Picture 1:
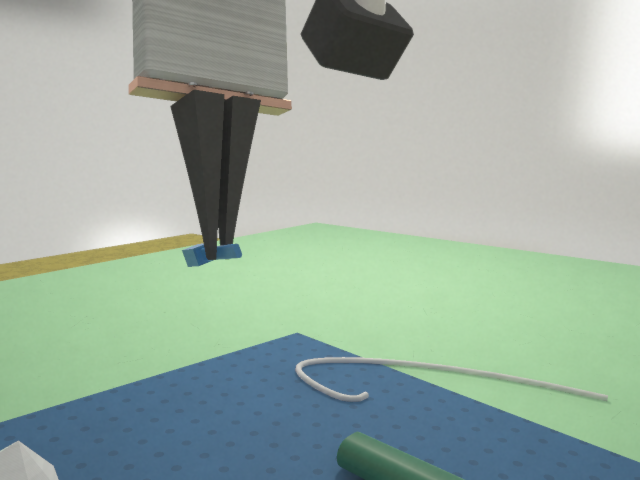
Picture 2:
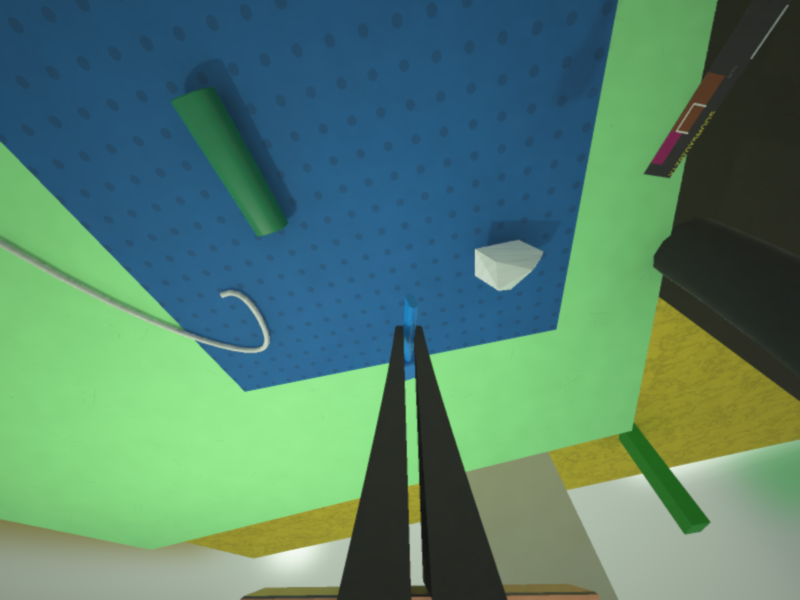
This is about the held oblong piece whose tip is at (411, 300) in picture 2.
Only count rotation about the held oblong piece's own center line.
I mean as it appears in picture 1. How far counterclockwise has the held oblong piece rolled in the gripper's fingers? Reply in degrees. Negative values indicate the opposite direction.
+19.1
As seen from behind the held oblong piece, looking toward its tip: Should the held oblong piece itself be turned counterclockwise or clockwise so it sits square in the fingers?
counterclockwise
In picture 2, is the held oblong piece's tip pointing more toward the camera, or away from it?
toward
